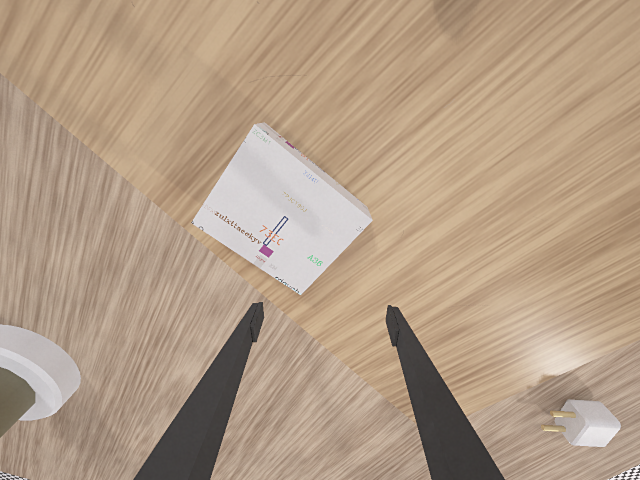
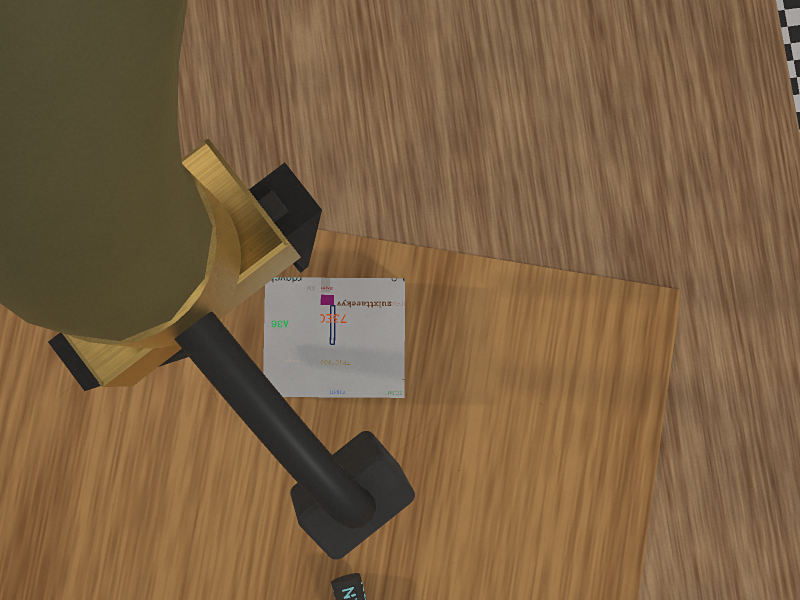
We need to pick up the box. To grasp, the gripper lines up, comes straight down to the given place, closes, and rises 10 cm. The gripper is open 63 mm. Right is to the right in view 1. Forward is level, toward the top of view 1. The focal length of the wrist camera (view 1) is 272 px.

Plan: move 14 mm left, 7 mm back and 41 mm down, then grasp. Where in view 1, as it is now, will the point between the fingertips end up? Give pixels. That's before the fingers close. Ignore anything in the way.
[304, 277]

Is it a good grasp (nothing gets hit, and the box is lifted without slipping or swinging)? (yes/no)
no

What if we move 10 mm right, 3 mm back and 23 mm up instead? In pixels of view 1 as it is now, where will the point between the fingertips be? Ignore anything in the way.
[347, 351]

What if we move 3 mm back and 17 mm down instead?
[325, 295]

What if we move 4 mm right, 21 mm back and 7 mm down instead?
[331, 332]

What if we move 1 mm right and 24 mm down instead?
[327, 284]
